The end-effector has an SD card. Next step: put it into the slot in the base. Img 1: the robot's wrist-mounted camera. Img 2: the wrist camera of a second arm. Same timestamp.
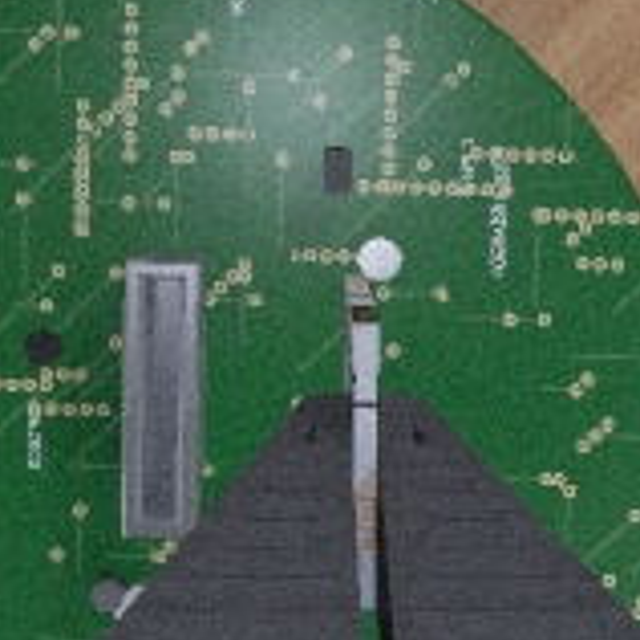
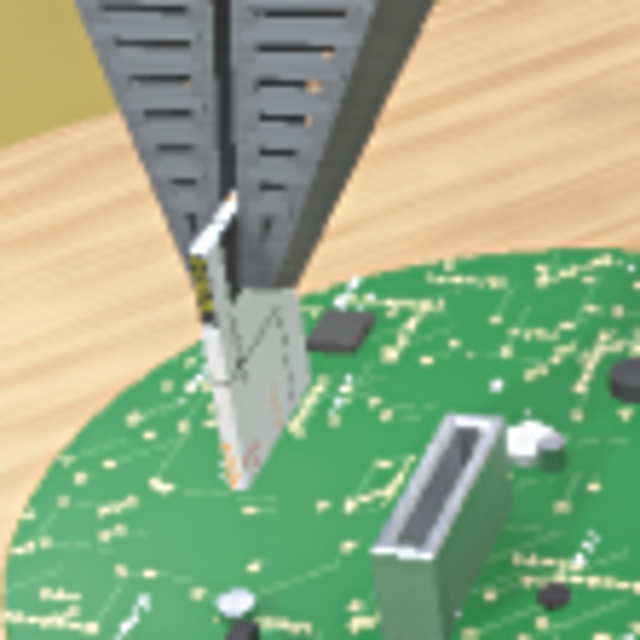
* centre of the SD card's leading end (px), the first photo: x=354, y=393
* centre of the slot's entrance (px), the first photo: x=160, y=402
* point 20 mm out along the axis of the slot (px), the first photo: x=140, y=444
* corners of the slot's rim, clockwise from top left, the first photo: x=144, y=280, x=179, y=281, x=175, y=521, x=141, y=520
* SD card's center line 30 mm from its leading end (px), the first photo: x=364, y=463
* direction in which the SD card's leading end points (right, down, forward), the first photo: [0.00, -0.16, 0.99]
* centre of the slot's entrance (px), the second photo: x=439, y=480
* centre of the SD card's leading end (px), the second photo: x=272, y=435
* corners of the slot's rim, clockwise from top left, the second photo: x=457, y=421, x=484, y=424, x=421, y=543, x=392, y=540
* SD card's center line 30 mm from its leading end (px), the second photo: x=236, y=216
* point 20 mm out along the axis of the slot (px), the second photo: x=423, y=340
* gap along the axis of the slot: 0.0062 m
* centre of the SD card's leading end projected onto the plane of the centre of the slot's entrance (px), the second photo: x=278, y=476
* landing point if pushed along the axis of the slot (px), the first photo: x=352, y=382

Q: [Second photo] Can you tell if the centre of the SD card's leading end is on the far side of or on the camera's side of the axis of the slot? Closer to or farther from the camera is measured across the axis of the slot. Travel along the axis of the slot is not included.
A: far side

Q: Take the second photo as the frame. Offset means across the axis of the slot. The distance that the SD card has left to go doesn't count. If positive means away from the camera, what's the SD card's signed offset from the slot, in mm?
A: +5.8 mm

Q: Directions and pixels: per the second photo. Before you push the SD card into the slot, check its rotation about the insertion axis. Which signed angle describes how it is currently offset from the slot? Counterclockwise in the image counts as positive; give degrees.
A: +1.7°

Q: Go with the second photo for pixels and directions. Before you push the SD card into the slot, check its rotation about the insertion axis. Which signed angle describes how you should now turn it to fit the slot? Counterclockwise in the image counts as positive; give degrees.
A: -1.7°

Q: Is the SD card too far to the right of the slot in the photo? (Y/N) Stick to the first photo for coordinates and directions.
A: Y

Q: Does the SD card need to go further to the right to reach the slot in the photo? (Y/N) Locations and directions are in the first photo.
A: N
